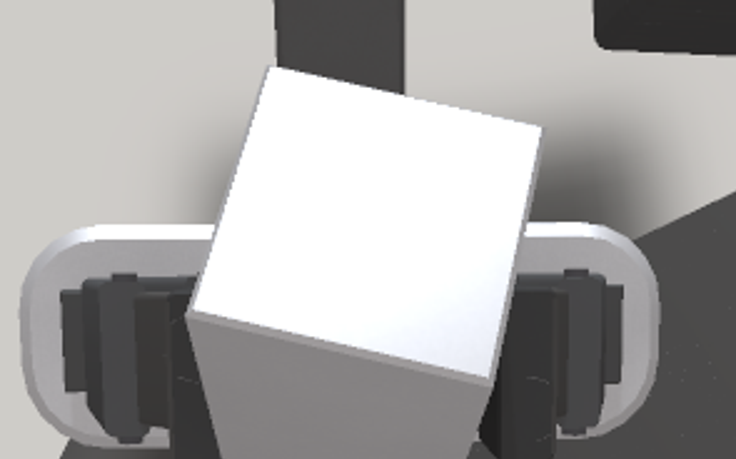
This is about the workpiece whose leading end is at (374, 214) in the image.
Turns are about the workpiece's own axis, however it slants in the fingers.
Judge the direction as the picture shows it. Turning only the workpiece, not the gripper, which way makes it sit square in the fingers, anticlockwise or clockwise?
Anticlockwise

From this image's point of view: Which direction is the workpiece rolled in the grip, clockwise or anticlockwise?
Clockwise

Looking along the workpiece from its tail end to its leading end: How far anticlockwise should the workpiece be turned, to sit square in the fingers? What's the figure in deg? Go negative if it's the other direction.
-15

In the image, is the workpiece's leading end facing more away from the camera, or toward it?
Toward

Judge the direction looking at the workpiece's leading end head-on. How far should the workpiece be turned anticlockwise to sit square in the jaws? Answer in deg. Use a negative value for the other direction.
15
